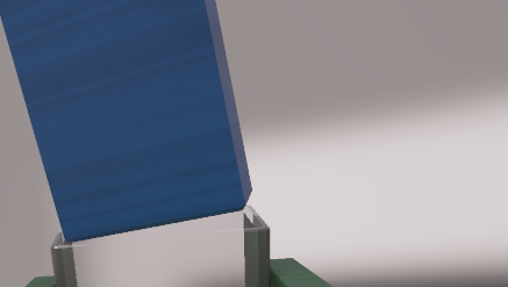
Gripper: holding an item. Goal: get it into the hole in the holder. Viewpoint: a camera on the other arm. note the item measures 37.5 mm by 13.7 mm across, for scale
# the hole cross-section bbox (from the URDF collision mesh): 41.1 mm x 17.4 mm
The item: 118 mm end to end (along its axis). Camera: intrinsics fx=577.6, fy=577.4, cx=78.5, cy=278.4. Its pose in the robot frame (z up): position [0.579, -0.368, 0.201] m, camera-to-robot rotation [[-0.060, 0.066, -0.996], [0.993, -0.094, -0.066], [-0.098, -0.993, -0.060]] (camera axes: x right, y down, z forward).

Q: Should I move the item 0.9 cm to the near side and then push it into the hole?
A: Not yet. That move goes the wrong way. Tilt the item's back end 9 degrees right and 3 degrees to the near side, pivoting on its tip. Twist it 15 degrees counterclockwise, as seen from its back end. Move the item 0.9 cm to the far side. Then slide it straight in.
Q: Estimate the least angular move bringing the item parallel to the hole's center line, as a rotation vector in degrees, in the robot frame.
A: [-9, 4, 2]
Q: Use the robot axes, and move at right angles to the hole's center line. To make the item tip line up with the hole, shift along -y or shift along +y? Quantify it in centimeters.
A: 0.0 cm
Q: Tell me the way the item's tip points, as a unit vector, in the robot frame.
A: [-0.21, 0.16, -0.96]
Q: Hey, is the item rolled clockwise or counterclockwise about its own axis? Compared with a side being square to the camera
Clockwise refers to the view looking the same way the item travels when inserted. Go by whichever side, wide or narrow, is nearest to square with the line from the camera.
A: Clockwise
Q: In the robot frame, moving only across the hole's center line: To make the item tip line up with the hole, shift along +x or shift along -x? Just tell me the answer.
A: -x
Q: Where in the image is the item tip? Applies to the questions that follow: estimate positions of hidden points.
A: [158, 220]
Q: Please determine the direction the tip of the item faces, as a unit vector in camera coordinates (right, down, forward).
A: [0.27, 0.93, 0.26]
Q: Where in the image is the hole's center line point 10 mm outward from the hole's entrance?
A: [152, 180]
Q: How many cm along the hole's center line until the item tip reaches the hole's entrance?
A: 0.3 cm
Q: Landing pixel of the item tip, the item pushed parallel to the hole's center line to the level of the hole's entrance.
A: [159, 234]
